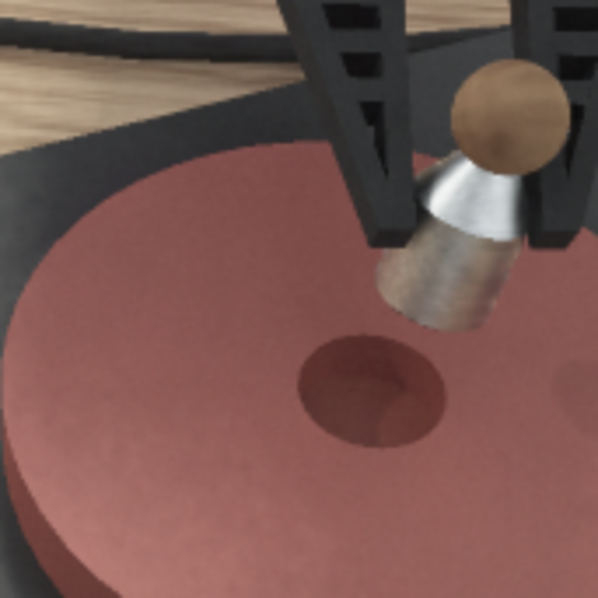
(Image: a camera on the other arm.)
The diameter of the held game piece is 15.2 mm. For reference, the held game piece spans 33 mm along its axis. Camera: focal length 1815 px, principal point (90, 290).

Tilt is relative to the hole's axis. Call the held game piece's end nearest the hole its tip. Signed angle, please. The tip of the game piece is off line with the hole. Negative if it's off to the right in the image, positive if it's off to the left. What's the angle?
10°

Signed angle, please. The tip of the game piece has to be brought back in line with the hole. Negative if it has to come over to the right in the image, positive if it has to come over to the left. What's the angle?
-10°

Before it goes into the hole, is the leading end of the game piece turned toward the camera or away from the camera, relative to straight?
toward

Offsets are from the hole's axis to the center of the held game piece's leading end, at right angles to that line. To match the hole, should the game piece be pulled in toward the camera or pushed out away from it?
Pulled in

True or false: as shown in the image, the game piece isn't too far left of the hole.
True

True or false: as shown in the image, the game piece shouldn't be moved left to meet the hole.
False

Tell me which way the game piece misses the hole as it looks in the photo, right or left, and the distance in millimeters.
Right, 4.7 millimeters
